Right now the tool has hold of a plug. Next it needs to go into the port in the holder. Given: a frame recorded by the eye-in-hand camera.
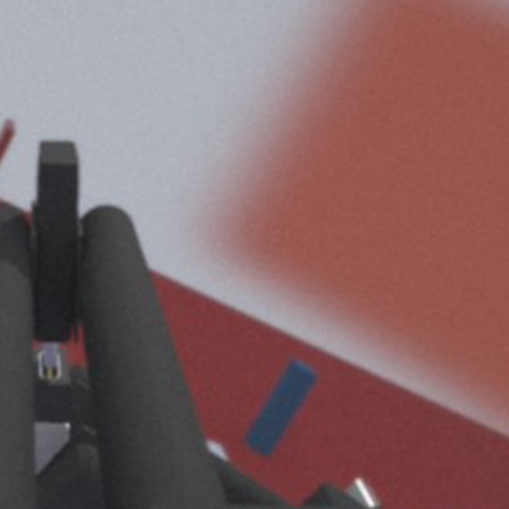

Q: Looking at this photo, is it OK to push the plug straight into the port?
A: Yes. It's lined up and straight, so slide it straight in.

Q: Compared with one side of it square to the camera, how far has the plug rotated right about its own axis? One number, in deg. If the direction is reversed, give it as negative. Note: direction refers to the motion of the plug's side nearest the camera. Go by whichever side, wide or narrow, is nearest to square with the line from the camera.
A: 3
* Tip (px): [49, 356]
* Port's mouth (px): [49, 365]
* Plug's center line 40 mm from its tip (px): [58, 156]
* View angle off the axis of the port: 56 degrees
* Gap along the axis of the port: 2 mm
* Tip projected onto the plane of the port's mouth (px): [49, 365]
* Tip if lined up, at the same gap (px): [49, 356]
